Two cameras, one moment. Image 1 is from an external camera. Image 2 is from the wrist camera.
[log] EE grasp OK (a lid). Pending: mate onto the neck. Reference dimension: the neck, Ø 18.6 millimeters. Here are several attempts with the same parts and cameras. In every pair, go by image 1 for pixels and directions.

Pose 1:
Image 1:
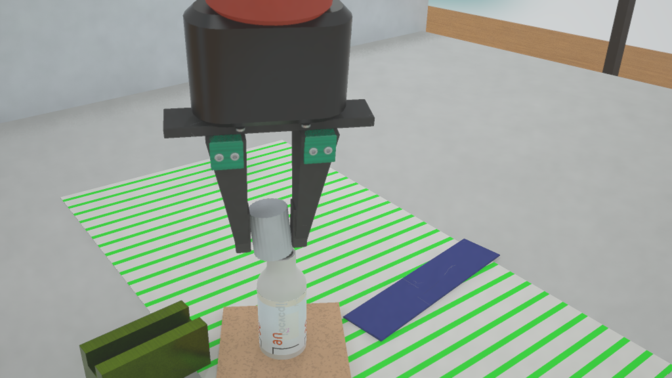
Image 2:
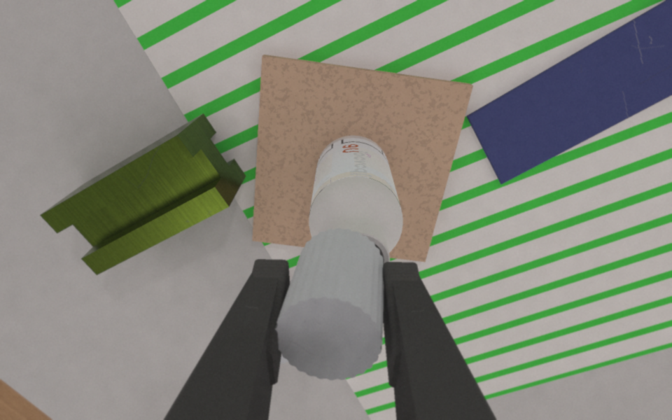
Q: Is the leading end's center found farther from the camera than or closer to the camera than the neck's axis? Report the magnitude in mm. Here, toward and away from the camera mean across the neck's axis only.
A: closer, 0.7 mm
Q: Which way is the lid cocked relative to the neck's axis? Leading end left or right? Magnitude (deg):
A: right, 5 deg
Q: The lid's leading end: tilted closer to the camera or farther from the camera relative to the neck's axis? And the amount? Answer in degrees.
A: farther, 1 deg
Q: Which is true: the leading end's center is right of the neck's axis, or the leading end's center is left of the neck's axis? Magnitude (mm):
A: left, 4.8 mm
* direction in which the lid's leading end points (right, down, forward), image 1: [0.07, 0.88, 0.47]

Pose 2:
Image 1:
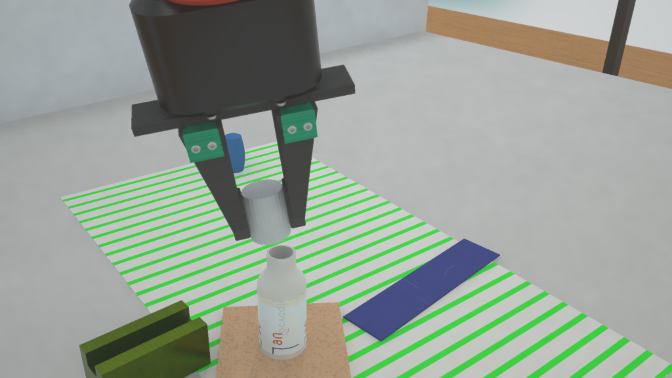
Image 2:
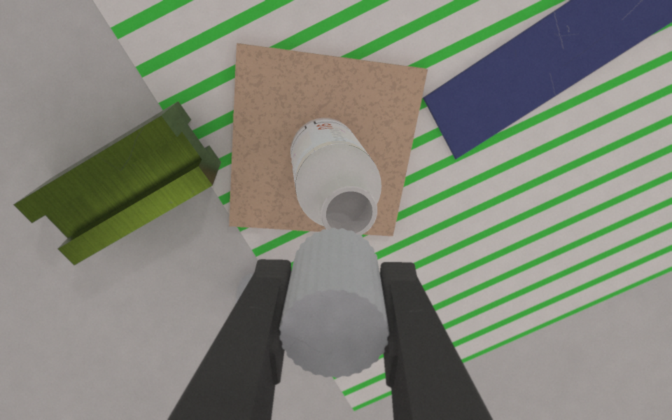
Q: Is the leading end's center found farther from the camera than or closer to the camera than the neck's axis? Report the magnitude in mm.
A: closer, 8.6 mm
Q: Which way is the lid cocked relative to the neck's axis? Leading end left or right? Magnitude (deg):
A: right, 9 deg
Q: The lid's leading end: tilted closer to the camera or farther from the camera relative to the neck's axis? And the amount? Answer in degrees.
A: 0 deg
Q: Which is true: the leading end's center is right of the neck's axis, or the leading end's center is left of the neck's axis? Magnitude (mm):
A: left, 5.9 mm
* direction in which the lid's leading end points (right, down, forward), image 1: [0.13, 0.88, 0.47]
